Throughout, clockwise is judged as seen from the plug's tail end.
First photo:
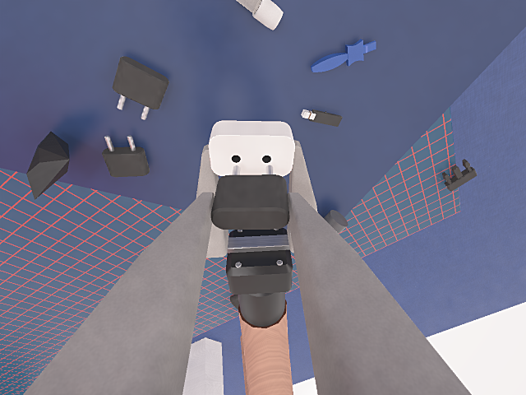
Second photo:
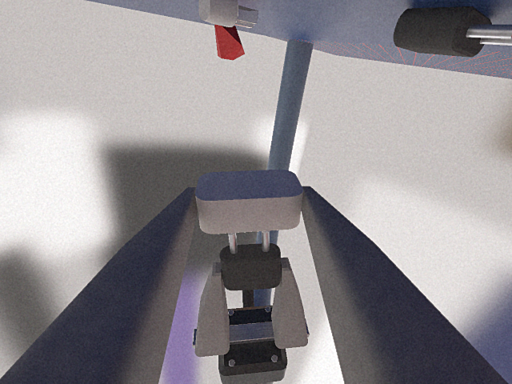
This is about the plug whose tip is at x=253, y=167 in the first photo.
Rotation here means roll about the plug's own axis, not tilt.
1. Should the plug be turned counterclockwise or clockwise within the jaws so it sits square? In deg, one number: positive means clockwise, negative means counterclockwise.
3
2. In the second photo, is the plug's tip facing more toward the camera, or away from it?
toward
